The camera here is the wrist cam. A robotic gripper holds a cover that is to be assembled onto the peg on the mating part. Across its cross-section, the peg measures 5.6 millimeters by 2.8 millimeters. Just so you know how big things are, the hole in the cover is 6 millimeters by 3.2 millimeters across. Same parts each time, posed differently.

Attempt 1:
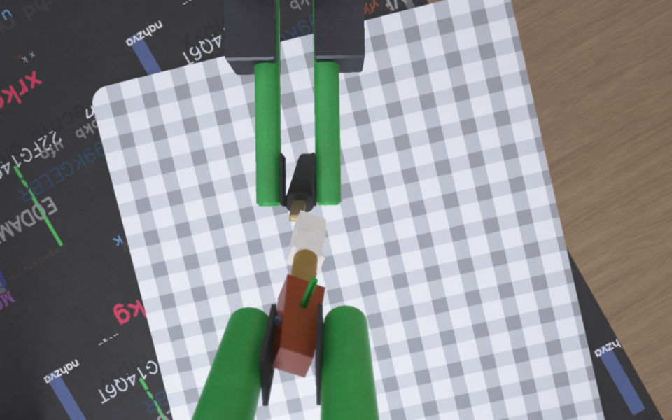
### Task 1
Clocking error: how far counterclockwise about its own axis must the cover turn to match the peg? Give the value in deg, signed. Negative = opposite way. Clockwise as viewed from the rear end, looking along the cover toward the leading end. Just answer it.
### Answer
+23
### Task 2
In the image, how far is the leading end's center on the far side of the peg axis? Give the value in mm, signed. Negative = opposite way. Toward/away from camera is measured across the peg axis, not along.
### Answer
-2
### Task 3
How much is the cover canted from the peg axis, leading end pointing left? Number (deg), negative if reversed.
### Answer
0
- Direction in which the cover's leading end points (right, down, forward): [0.00, -0.34, 0.94]

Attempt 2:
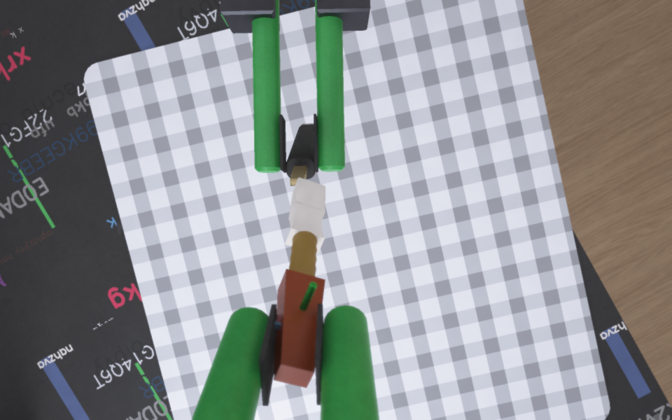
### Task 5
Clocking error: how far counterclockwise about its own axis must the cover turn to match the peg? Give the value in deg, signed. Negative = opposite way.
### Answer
+21
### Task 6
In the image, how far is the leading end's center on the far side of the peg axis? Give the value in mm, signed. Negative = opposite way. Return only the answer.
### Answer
+1
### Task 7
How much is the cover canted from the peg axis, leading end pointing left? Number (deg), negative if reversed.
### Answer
+3
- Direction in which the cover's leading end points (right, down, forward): [0.00, -0.53, 0.85]

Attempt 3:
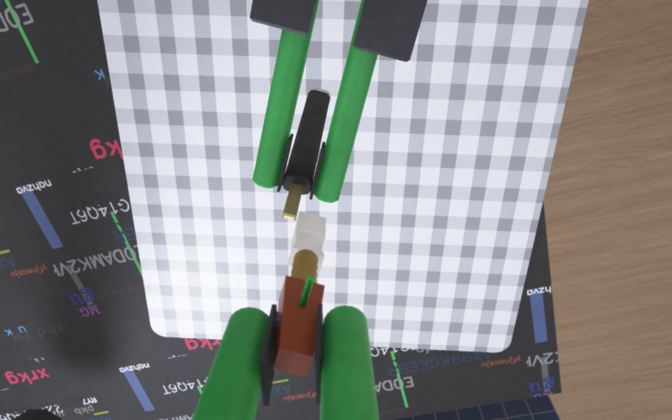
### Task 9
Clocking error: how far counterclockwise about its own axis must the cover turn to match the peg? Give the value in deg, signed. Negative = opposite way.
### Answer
+2
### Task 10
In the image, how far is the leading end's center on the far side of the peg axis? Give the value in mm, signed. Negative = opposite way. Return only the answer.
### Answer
-2
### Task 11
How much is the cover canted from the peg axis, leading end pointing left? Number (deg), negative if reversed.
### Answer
+1
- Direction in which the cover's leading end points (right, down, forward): [0.00, -0.34, 0.94]

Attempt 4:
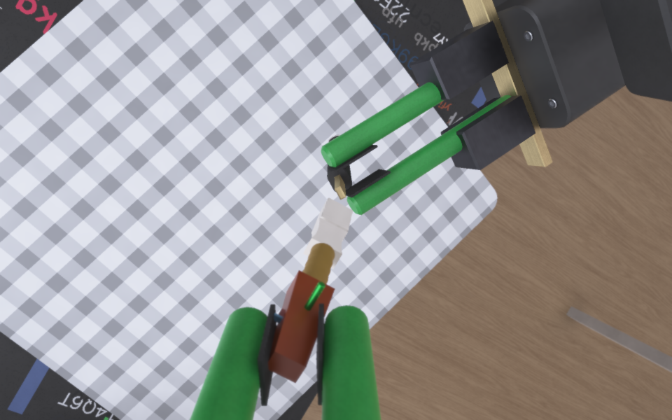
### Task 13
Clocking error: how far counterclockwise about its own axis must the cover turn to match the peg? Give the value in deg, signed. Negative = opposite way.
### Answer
-35
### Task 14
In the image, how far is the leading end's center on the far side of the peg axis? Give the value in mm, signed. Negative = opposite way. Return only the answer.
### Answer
0
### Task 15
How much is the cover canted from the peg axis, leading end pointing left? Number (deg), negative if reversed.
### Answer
-8
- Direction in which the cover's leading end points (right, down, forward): [0.14, -0.41, 0.90]

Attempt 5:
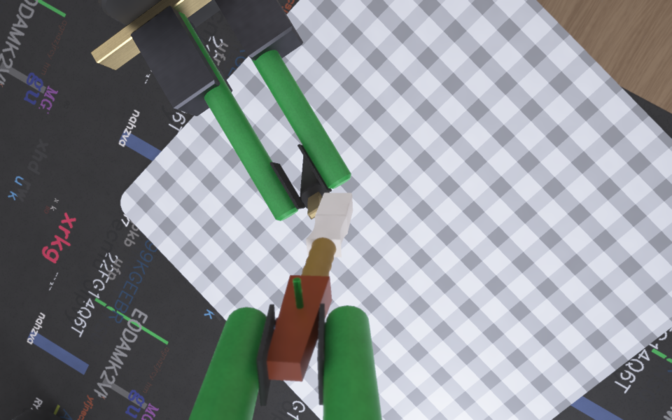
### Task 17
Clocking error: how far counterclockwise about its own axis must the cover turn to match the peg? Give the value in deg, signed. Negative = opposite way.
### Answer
+29
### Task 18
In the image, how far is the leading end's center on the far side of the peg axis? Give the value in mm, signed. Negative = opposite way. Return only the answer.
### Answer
-5
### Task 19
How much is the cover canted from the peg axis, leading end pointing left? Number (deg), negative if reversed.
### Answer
-11
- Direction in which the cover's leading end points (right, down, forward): [0.15, -0.46, 0.87]

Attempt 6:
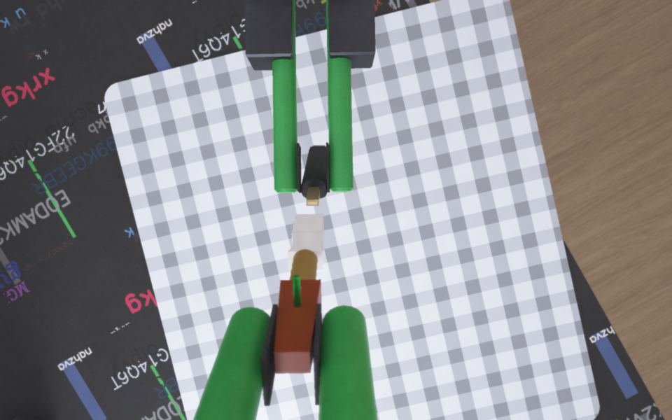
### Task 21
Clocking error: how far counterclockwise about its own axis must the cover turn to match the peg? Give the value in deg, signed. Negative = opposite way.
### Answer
0
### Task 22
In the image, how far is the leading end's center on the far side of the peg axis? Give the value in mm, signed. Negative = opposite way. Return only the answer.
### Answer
0
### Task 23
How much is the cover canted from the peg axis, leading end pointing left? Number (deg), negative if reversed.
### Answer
0
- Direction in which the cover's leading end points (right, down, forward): [0.00, -0.34, 0.94]

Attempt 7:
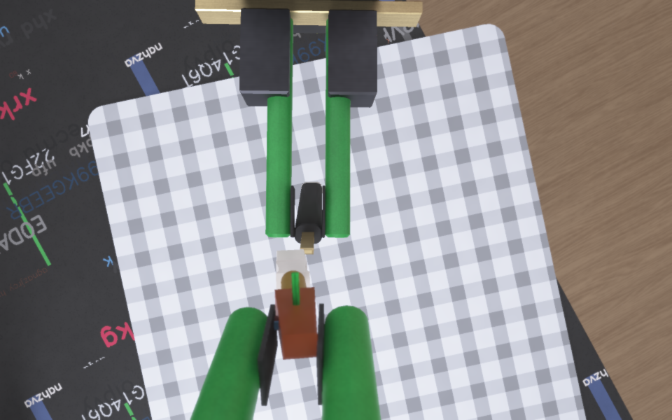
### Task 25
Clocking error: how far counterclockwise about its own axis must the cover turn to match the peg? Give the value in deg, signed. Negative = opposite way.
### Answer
-2
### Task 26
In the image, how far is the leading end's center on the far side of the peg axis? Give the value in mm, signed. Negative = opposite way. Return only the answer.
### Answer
+2
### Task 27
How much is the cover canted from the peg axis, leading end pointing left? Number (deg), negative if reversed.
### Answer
+4
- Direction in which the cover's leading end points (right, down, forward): [-0.11, -0.12, 0.99]

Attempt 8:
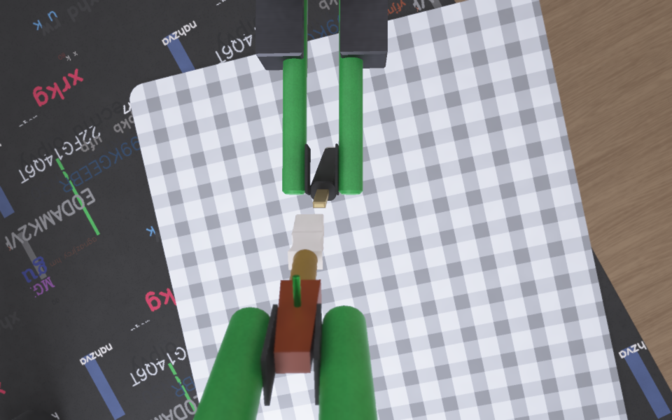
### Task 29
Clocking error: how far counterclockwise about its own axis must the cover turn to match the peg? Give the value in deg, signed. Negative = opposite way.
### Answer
0
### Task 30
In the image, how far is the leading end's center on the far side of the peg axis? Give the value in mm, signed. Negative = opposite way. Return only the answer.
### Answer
+1
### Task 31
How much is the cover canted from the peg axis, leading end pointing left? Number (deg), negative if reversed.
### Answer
+4
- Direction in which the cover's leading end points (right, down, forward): [0.00, -0.34, 0.94]
